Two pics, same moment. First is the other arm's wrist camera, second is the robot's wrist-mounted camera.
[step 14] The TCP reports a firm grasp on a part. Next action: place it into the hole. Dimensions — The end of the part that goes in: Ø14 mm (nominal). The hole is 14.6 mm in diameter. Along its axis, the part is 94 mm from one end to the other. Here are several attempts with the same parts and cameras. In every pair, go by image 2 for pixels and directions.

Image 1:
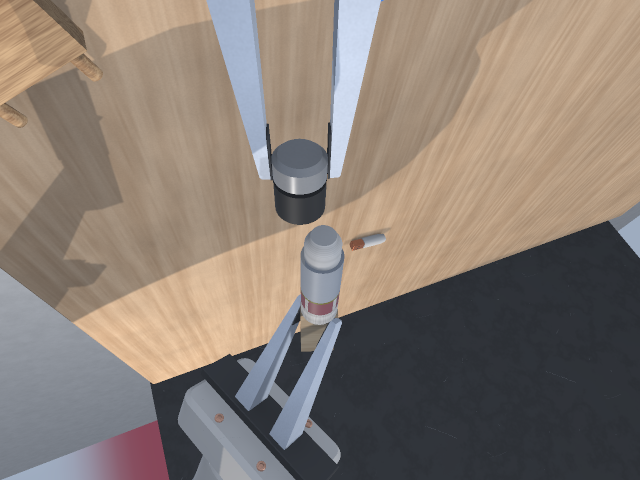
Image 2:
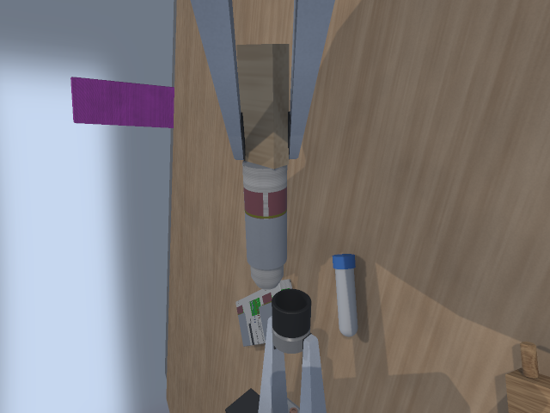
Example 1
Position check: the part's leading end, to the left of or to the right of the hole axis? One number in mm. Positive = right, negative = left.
-10.4
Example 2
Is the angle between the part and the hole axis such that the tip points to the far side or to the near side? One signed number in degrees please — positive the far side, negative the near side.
0
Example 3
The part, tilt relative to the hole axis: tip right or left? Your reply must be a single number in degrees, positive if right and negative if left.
0
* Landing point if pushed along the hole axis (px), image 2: (267, 298)

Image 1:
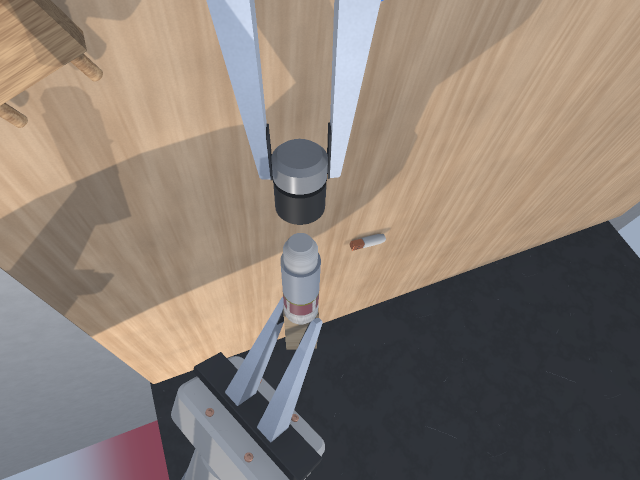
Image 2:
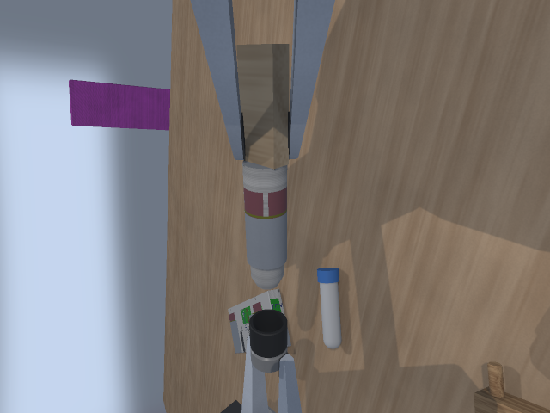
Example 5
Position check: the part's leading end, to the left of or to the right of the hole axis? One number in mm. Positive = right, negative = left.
0.0
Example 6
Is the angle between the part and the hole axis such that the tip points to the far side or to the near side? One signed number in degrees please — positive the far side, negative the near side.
0
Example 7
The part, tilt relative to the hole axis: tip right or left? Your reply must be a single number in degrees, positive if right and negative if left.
0
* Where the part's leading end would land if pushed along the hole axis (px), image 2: (268, 321)

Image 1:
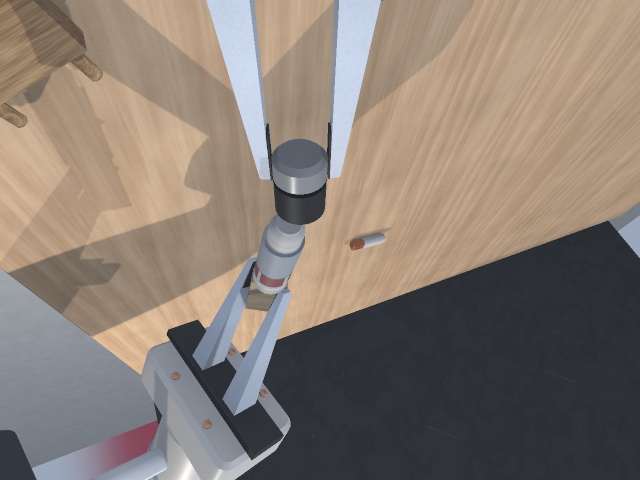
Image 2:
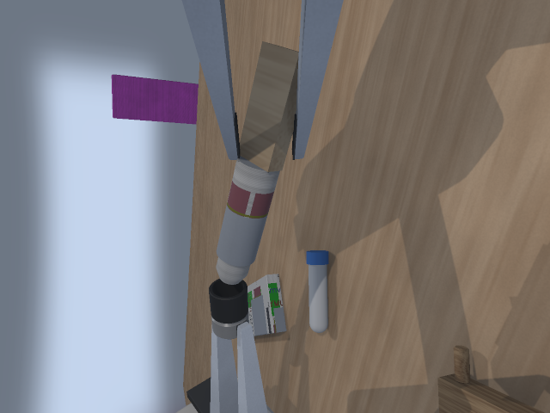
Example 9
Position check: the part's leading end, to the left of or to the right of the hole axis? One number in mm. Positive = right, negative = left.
1.2
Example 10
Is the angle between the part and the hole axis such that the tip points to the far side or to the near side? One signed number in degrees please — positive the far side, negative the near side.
4
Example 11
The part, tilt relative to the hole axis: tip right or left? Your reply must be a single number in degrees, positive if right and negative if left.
-15
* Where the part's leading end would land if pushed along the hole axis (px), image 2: (231, 292)
